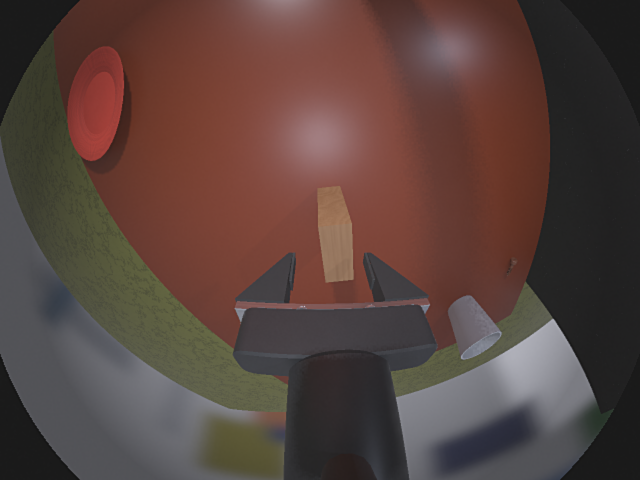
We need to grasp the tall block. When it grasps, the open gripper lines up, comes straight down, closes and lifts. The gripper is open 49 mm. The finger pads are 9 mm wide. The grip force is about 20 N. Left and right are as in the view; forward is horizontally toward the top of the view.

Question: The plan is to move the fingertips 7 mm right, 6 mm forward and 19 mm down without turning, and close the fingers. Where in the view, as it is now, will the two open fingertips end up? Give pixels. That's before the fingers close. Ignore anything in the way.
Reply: (305, 236) and (368, 236)

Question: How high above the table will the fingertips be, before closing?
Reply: 75 mm

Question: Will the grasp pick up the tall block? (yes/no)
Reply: yes

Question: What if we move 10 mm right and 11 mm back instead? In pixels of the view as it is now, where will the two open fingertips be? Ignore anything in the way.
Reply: (309, 268) and (374, 267)

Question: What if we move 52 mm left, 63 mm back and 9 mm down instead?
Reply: (248, 302) and (298, 304)

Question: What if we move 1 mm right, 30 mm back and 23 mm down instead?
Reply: (301, 268) and (356, 268)

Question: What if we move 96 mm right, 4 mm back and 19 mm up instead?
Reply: (427, 275) and (475, 271)

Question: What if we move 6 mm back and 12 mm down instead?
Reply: (297, 254) and (359, 253)

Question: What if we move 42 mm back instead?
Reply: (299, 296) and (357, 295)

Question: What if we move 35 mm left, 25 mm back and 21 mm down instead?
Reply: (260, 265) and (316, 266)
